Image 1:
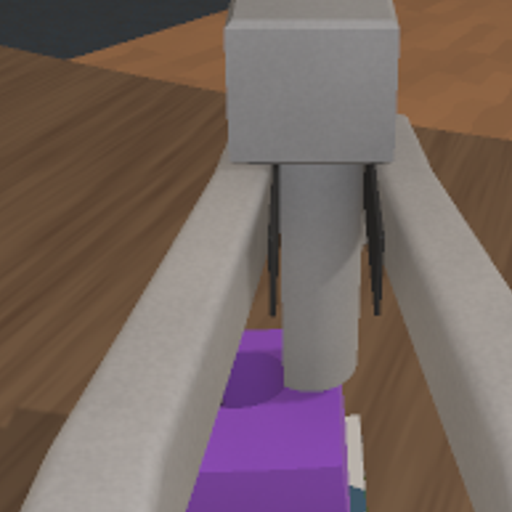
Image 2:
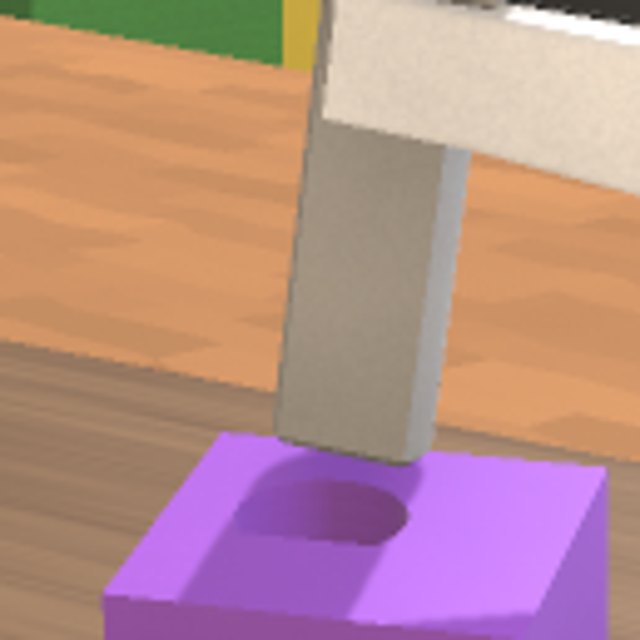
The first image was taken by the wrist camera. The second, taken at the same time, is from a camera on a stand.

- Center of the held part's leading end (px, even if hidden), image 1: (310, 364)
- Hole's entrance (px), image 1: (240, 378)
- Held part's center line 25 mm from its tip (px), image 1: (311, 258)
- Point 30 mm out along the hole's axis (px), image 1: (219, 241)
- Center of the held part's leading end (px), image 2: (350, 443)
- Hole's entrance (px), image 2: (320, 516)
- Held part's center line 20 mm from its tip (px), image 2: (373, 261)
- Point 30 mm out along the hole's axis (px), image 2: (311, 238)
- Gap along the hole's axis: 2.3 mm
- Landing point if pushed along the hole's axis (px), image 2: (351, 463)
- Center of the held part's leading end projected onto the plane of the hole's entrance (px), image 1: (311, 373)

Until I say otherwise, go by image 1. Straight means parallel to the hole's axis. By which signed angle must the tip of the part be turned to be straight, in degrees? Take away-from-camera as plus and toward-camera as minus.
-8°

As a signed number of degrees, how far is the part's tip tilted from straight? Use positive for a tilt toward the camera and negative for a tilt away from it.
-8°

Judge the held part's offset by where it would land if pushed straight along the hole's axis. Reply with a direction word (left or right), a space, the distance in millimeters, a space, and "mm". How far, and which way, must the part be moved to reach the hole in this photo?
left 13.0 mm

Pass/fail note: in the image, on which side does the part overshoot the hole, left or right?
Right

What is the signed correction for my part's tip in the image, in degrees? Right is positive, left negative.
4°

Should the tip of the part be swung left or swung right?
It should be swung right.

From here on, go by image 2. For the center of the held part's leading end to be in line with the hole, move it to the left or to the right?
Left
